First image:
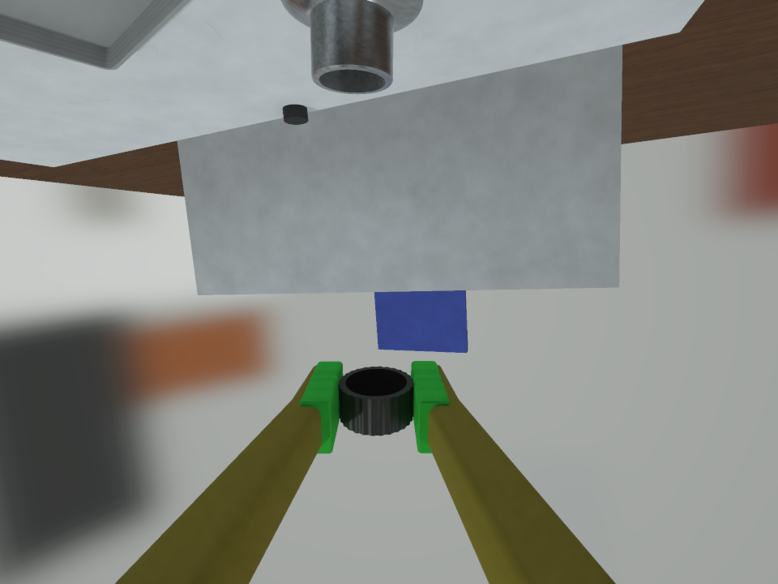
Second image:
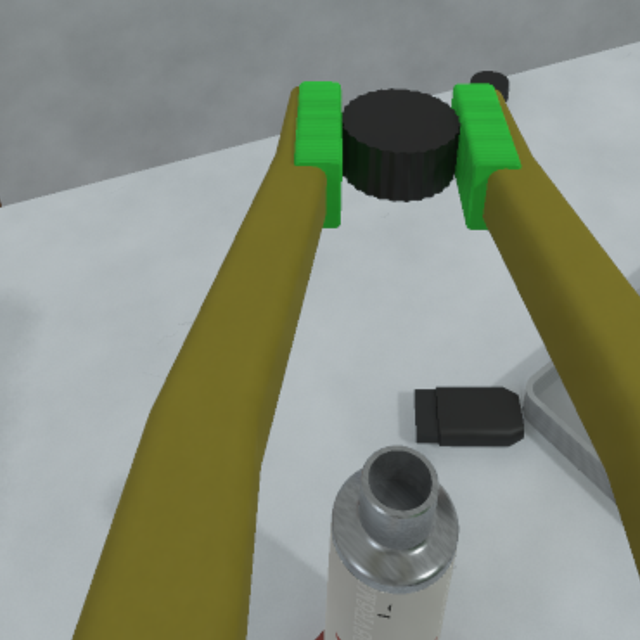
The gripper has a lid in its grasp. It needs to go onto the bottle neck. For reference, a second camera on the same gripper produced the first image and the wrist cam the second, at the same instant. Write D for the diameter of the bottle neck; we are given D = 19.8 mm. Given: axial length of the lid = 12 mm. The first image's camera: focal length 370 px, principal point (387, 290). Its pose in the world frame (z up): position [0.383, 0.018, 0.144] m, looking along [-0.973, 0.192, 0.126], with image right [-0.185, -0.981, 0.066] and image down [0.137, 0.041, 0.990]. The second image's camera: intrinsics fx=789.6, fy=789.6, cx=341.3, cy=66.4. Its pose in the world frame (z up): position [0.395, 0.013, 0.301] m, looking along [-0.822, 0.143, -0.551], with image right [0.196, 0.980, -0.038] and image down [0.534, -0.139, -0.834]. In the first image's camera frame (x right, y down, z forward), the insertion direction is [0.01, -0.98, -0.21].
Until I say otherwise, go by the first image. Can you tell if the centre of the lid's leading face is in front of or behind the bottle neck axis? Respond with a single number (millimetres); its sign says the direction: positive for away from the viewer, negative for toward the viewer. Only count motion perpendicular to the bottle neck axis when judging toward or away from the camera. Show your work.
The first image: leading end at (376, 381), bottle neck at (352, 82)
The second image: leading end at (397, 165), bottle neck at (400, 479)
Let g be the gap along the axis, d the offset away from the first image's camera, and s the offset to the right in the first image
s ≈ 6.9 mm
In the first image it looks 86.2 mm out along the axis: 0.95 g + 0.3 d - 0.01 s = 86.2
In the second image it looks 59.4 mm out along the axis: 0.56 g + 0.82 d - 0.11 s = 59.4
Solving: g = 86.2 mm, d = 14.5 mm
=> 14.5
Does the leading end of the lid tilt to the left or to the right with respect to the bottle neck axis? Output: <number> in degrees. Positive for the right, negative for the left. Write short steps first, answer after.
Leading end at (376, 381)
10 mm back along its center line: (376, 409)
If it were straight, that would be at (376, 408)
The difference has a component of 0.5 px to the right
At about 2.96 px/mm, that's 0.5 / 2.96 = 0.2 mm
Its rear end leans asin(0.2 / 10) = 1° that way, so its leading end points to the left
=> -1
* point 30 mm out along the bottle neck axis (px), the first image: (353, 207)
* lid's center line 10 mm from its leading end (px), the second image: (400, 127)
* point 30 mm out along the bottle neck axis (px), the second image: (409, 399)
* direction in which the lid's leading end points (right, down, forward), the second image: [-0.02, 0.88, 0.48]
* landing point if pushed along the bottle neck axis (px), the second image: (373, 426)
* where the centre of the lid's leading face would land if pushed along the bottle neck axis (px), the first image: (378, 100)
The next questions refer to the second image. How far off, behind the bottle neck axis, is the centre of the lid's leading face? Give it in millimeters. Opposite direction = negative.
13.8
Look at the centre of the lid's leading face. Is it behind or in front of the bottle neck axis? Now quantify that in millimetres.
13.8 mm behind
